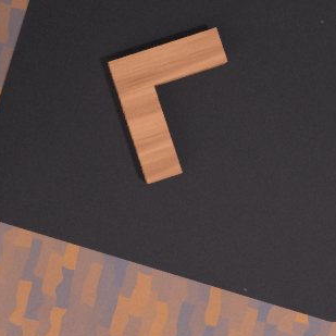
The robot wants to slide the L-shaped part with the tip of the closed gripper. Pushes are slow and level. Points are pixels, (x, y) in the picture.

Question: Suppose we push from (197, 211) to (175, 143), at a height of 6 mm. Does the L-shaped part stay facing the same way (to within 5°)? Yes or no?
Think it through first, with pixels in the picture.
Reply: In the picture, it goes mostly up.
The center of mass is at (159, 94).
The push's line passes through the center of mass.
Pushing up, through the center of mass, slides it with almost no turn.
Answer: Yes
